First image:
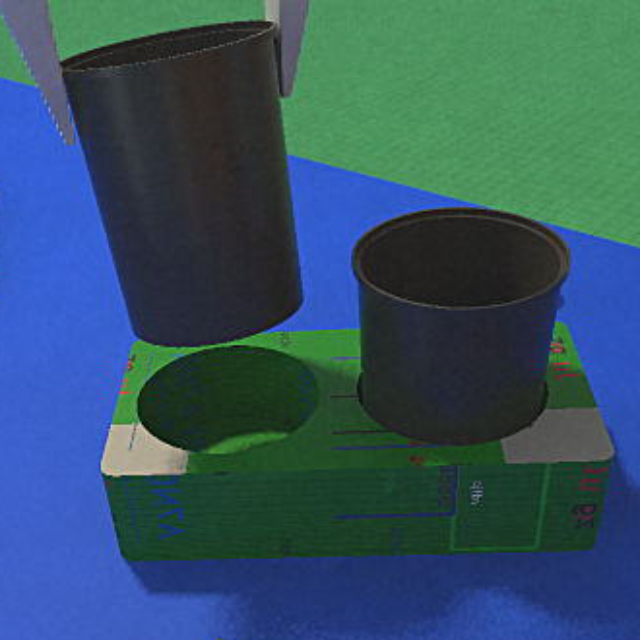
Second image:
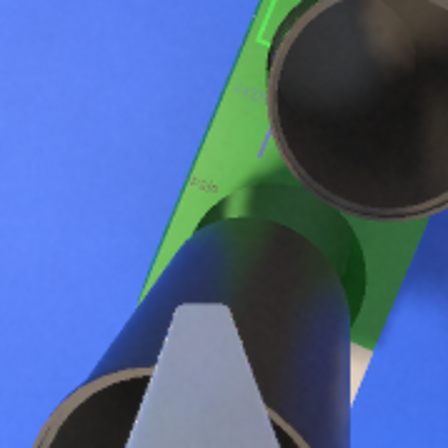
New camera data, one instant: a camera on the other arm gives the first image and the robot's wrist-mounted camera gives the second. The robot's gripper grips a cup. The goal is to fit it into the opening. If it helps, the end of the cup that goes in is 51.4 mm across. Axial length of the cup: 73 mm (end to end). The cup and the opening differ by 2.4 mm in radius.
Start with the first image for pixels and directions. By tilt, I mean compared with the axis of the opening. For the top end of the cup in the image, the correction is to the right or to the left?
right

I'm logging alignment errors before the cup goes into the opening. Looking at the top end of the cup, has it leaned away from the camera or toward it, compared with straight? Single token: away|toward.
away

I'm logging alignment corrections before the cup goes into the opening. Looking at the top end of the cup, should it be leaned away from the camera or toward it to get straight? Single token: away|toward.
toward

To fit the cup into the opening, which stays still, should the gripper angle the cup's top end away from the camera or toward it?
Angle the top end 9.3 degrees toward the camera.

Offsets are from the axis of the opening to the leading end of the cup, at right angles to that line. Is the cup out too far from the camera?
Yes

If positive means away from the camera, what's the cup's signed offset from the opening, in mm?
+7 mm

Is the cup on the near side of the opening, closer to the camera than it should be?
No
